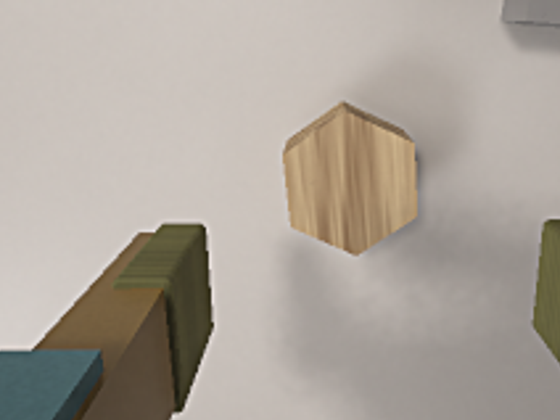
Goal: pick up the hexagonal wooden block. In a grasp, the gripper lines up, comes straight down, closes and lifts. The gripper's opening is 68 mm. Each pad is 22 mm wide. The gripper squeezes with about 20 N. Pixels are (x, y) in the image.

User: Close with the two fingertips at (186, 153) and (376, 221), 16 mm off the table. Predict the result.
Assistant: A finger hits the hexagonal wooden block on the way in.
